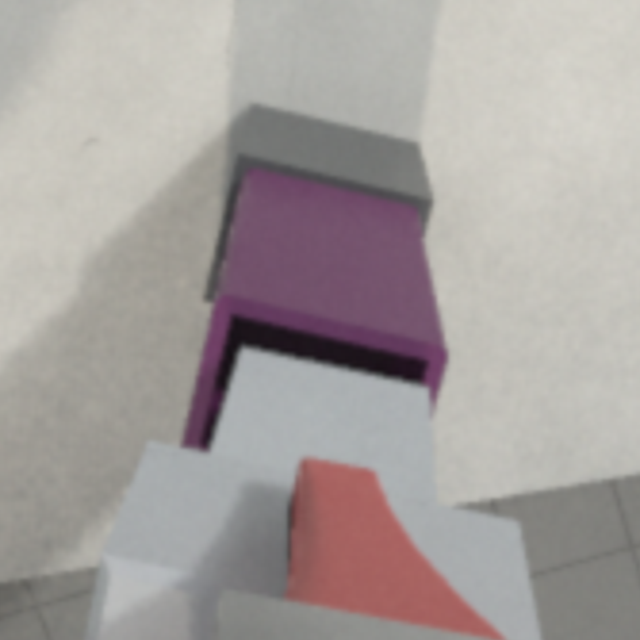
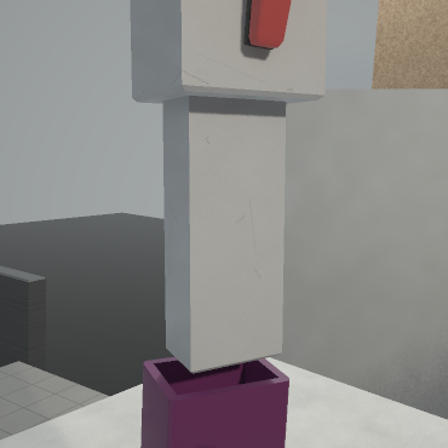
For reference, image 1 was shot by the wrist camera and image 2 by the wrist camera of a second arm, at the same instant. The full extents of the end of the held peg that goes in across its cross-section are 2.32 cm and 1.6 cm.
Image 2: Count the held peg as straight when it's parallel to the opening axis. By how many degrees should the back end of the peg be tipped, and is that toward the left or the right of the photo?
3°, toward the right.

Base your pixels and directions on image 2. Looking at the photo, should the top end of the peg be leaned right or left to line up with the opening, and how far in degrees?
Right, 3°

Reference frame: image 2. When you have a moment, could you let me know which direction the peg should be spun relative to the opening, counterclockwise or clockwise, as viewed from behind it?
Clockwise

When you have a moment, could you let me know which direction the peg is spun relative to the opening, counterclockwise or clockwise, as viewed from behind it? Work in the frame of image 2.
Counterclockwise

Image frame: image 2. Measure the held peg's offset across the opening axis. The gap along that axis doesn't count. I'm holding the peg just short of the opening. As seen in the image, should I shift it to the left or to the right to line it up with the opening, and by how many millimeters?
To the left, 1.8 mm

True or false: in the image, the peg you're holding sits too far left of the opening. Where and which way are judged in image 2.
False

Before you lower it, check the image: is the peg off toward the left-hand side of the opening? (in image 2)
No
